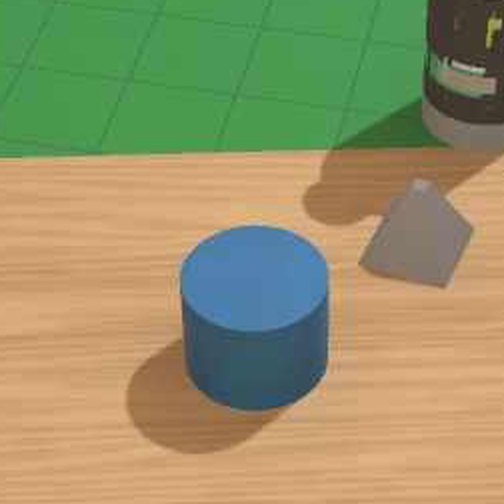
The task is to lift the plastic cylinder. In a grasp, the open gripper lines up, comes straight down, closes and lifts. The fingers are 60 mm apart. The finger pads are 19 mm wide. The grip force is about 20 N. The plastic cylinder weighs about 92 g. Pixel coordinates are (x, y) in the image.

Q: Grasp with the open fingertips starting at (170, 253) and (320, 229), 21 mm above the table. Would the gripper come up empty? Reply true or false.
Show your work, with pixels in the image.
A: Way in: clear.
Between the pads: nothing. They close 4 mm to the side of it.
Answer: true
